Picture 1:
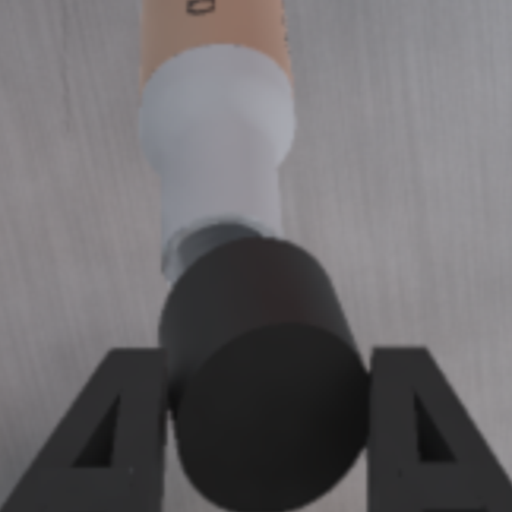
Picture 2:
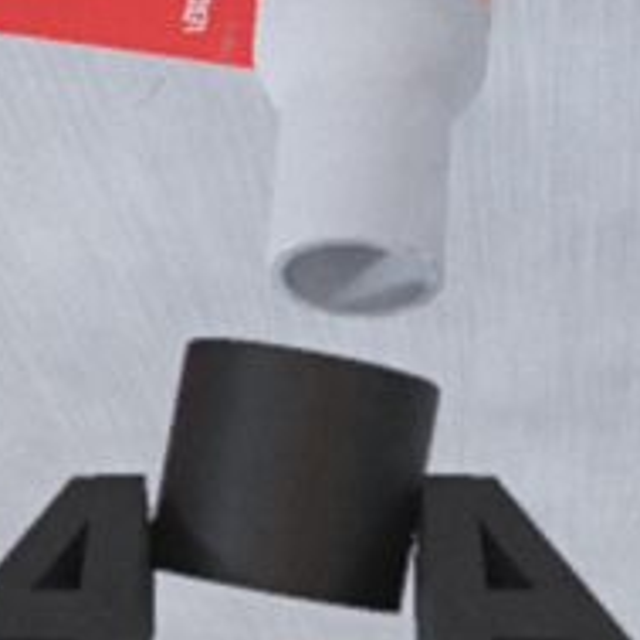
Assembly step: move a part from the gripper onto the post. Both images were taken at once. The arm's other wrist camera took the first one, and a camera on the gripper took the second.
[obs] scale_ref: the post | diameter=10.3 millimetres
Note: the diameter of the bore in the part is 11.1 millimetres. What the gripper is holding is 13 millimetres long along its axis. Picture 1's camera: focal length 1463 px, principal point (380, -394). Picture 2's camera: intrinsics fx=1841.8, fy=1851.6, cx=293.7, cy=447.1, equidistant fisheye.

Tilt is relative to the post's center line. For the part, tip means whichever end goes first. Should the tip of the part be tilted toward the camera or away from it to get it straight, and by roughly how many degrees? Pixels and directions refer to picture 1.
Toward the camera, 19°
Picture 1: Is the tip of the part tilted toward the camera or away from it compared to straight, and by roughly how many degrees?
Away from the camera, 19°
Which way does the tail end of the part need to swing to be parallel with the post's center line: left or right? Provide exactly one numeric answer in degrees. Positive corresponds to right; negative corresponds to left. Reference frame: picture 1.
-7
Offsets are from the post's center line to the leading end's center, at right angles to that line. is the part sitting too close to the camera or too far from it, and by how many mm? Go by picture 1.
too far from the camera, 0.7 mm
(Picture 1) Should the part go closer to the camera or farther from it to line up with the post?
Closer
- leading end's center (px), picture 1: (248, 322)
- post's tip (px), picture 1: (222, 260)
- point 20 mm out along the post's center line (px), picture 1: (231, 487)
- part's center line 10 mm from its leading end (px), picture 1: (269, 396)
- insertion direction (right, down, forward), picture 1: [-0.13, -0.40, 0.91]
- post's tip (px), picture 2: (354, 279)
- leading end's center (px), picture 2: (314, 363)
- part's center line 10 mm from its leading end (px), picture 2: (281, 540)
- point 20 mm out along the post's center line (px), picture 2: (328, 614)
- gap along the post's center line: 5.7 mm
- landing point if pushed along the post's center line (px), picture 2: (322, 272)
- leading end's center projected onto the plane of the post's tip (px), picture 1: (245, 264)
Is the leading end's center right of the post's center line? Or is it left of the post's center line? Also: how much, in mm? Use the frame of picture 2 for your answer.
left, 1.9 mm
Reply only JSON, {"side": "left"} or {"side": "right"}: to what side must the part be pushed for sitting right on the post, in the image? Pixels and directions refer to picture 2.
{"side": "right"}
